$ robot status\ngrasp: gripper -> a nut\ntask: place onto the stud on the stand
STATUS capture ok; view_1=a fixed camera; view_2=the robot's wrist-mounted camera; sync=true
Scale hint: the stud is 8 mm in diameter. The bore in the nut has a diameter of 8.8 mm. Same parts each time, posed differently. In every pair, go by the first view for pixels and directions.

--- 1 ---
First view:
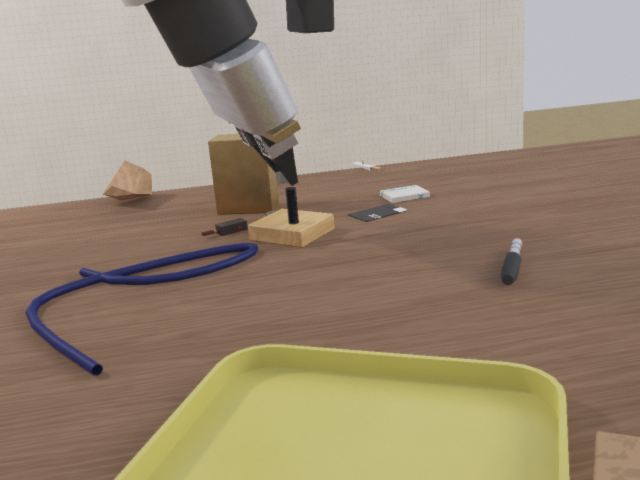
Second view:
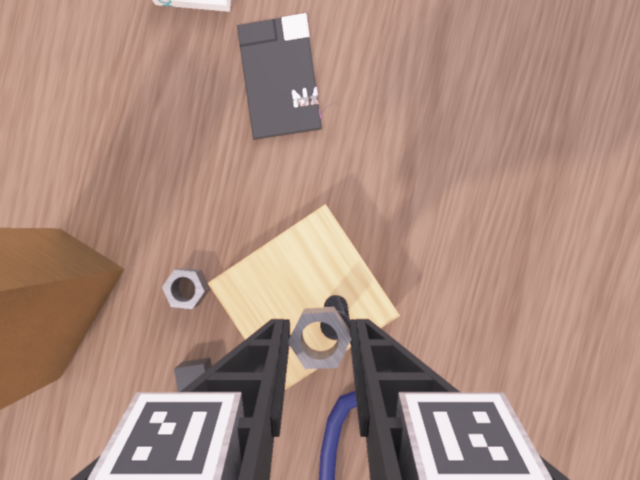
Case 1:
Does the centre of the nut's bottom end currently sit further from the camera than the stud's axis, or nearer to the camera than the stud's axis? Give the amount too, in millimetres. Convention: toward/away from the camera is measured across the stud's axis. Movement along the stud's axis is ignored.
3.0 mm further
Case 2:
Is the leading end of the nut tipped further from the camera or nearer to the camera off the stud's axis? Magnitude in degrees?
0°

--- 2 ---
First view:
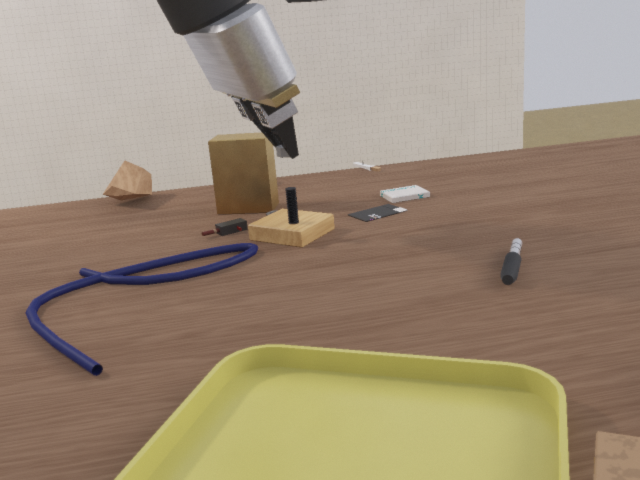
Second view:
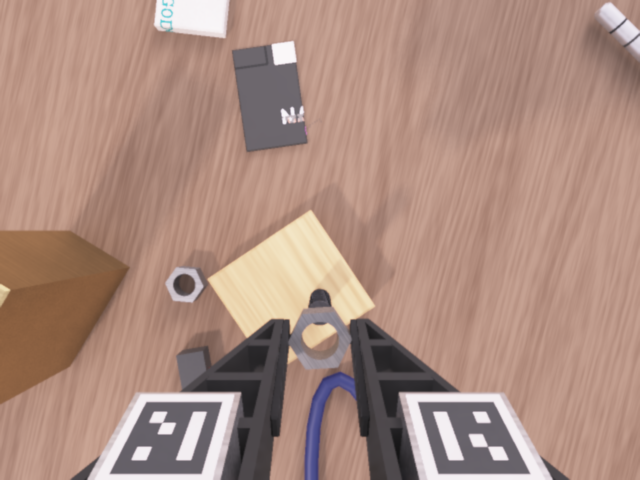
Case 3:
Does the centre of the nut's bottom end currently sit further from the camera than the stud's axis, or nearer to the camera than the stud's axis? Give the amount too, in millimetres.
0.0 mm
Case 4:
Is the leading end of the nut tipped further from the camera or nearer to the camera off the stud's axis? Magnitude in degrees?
0°

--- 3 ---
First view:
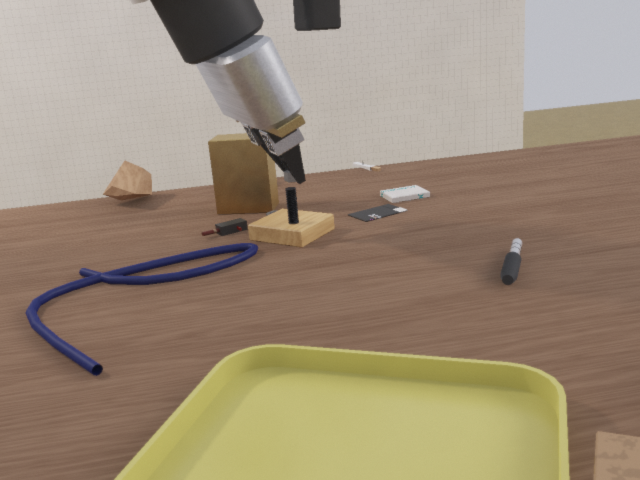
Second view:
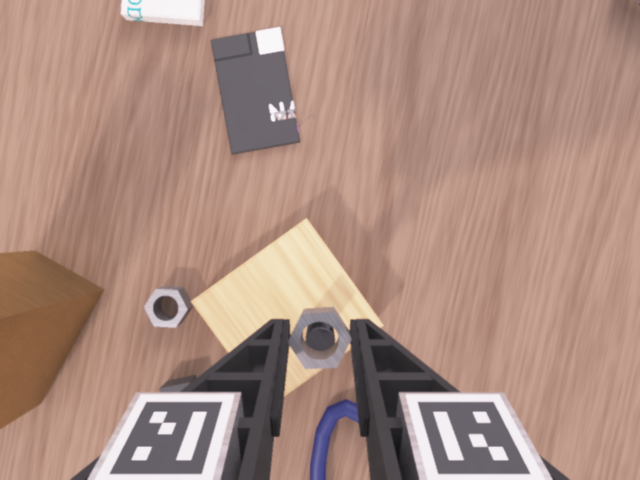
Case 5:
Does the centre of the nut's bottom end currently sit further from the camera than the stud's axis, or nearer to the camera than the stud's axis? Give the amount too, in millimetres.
1.1 mm further
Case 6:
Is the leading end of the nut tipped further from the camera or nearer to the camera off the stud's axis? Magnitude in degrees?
2° nearer

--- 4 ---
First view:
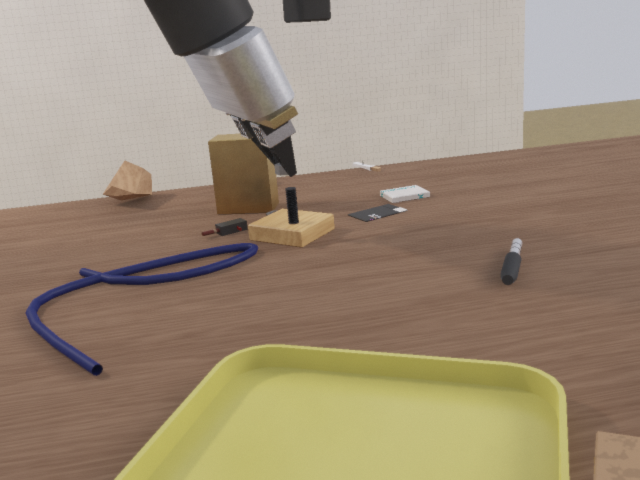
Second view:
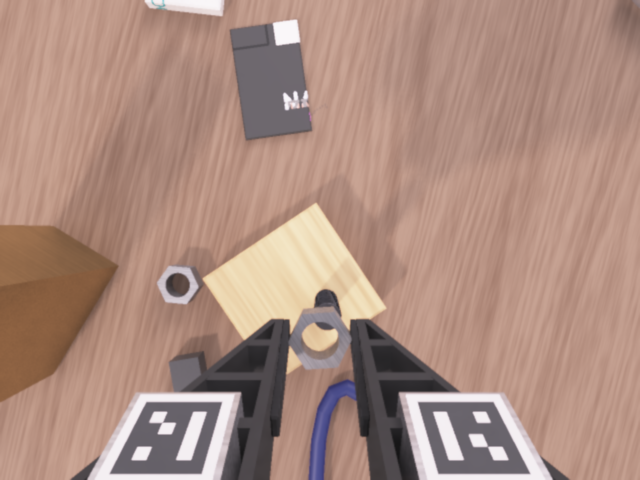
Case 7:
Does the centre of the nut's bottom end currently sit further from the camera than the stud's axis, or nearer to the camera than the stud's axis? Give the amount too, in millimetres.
1.3 mm further
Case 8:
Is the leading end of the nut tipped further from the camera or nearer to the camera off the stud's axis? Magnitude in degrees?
0°

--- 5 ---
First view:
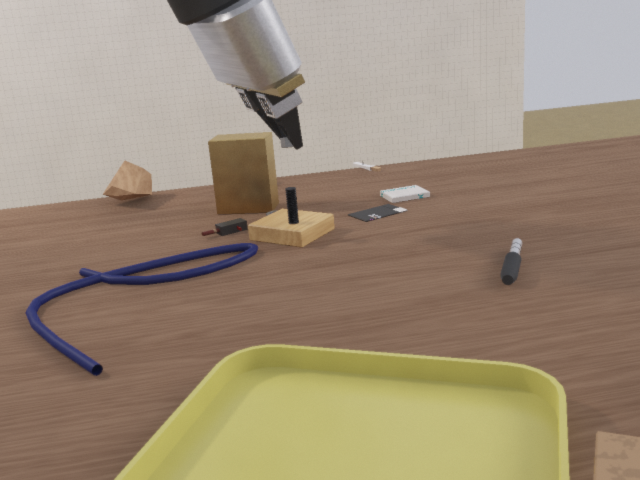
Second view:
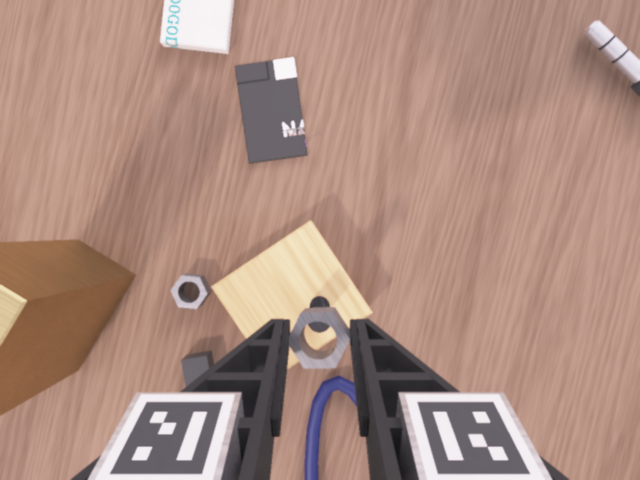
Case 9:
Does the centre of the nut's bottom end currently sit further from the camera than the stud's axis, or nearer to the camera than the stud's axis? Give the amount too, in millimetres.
0.7 mm further
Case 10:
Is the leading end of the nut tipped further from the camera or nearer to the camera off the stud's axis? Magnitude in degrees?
8° nearer

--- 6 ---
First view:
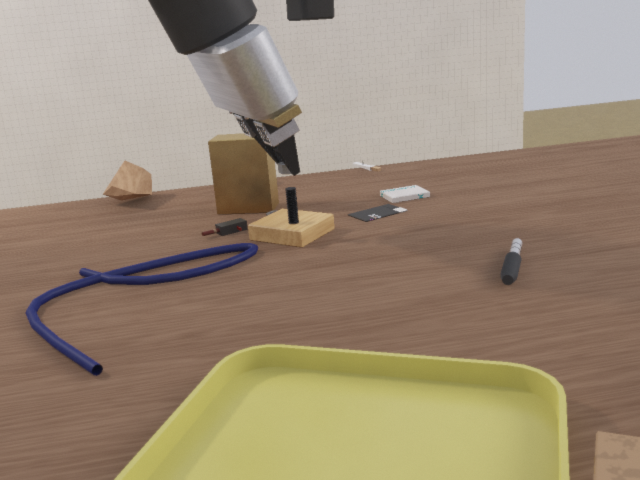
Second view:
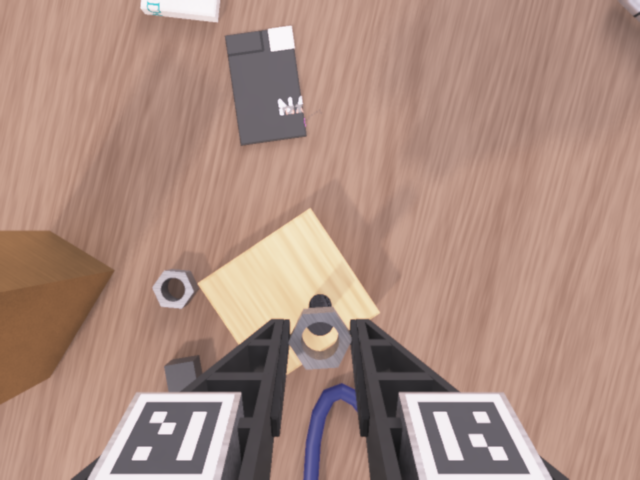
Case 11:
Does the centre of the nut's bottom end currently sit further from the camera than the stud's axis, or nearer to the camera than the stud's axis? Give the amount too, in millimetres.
0.0 mm
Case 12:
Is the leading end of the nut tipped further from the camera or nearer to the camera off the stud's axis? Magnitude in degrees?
0°
